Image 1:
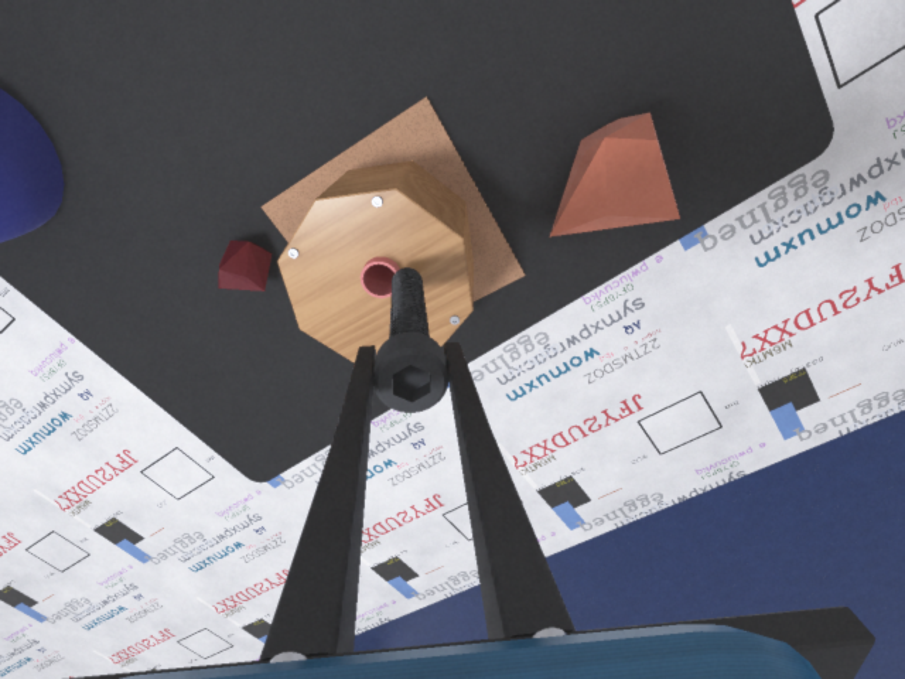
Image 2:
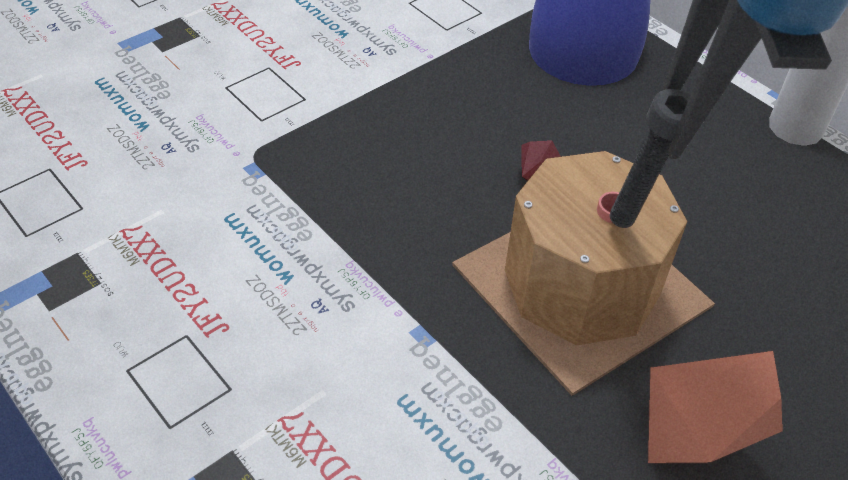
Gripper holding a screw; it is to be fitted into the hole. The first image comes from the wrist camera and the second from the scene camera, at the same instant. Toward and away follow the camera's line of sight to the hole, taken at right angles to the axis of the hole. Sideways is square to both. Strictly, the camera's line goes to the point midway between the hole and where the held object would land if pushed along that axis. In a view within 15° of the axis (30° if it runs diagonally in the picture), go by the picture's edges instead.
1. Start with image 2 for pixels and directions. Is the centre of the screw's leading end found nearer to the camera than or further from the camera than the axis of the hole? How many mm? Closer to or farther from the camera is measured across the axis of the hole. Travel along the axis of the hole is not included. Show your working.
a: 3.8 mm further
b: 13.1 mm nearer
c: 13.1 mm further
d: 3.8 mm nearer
Image 2: tip at [621, 218], hole at [615, 203]
Image 1: tip at [407, 281], hole at [379, 280]
Let g be the gap along the axis, d the offset away from image 2's camera, and s the offset to the right in image 2
s ≈ 6.1 mm
In image 2 it looks -7.5 mm out along the axis: 0.71 g + 0.7 d - 0.01 s = -7.5
In image 1 it looks 12.9 mm across the axis (right is positive): -1.0 d - 0.04 s = 12.9
Solving: g = 2.5 mm, d = -13.1 mm
Answer: b

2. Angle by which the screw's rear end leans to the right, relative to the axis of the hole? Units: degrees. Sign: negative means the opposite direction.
+7

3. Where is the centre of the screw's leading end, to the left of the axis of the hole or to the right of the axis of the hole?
Right
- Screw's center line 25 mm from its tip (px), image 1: [407, 299]
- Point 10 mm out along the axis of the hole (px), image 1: [376, 288]
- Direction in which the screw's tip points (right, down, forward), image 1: [-0.09, -0.43, 0.90]
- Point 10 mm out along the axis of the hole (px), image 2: [618, 192]
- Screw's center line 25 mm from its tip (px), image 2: [634, 193]
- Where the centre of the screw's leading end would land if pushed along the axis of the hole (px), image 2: [621, 220]
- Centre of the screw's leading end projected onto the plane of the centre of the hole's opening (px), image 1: [407, 279]
